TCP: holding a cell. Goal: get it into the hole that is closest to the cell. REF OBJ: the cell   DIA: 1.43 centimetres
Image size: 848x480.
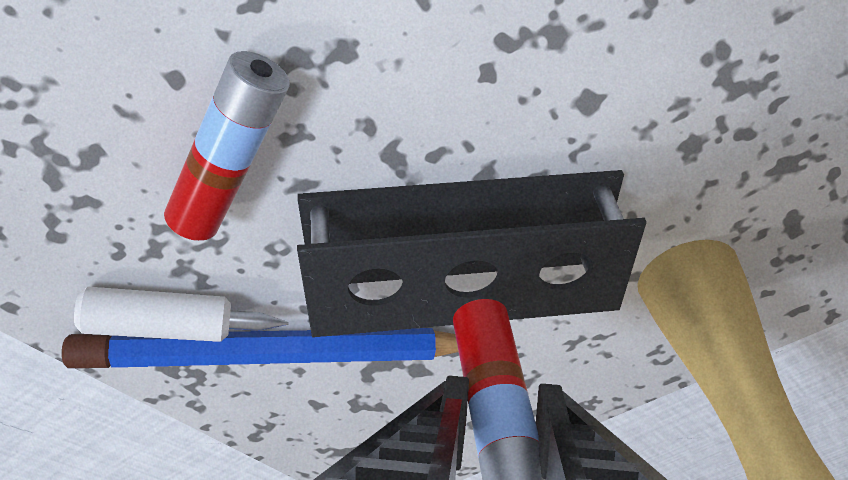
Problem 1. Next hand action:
It's lined up and straight, so push it straight in.
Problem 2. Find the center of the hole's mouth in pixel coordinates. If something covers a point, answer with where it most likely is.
(472, 279)
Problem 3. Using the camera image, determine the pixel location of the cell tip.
(479, 315)
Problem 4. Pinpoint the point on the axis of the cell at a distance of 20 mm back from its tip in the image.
(494, 380)
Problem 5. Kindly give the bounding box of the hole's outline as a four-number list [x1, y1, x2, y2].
[445, 260, 499, 297]
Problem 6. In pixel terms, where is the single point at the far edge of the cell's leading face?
(483, 332)
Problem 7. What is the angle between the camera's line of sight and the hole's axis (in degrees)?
49
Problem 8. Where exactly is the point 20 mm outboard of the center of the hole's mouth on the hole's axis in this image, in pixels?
(484, 338)
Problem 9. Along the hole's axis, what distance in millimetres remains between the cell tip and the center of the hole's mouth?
12.6 mm
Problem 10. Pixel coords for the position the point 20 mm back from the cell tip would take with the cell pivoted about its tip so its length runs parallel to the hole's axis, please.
(493, 380)
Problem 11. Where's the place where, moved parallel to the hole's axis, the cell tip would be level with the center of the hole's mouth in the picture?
(472, 279)
